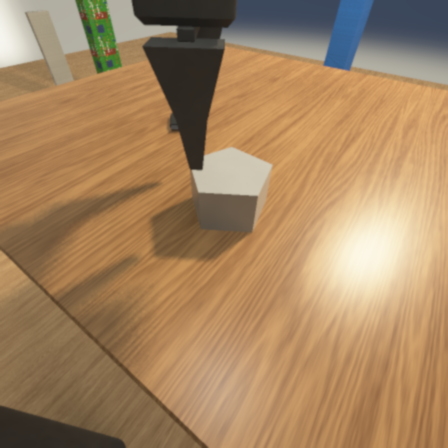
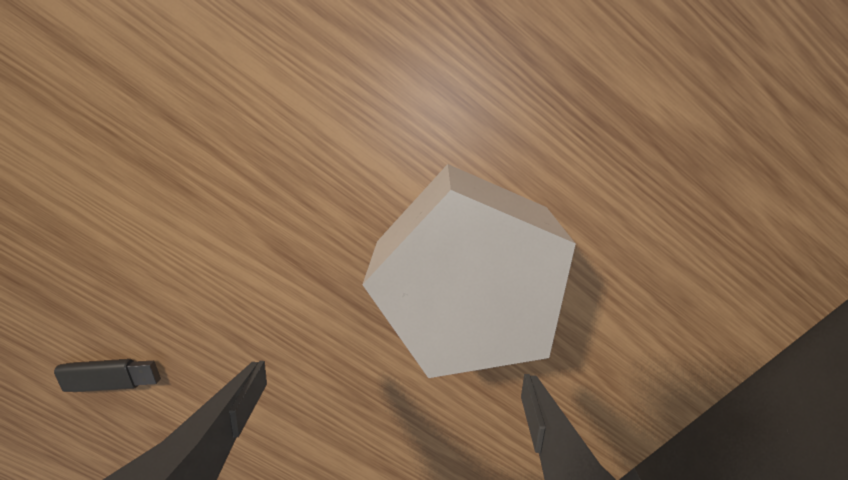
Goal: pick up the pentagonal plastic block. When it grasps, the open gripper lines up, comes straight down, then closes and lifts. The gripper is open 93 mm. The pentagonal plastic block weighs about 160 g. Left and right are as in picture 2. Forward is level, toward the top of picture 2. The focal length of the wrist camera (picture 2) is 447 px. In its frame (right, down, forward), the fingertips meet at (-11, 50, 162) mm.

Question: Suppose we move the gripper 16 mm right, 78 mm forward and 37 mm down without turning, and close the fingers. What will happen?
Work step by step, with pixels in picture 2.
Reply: Open fingertips: (316, 138) and (563, 150)
Their height above the table: 23 mm
Way in: clear.
Between the pads: nothing. They close 7 mm to the side of it.
Answer: The fingers miss it, and close on air.
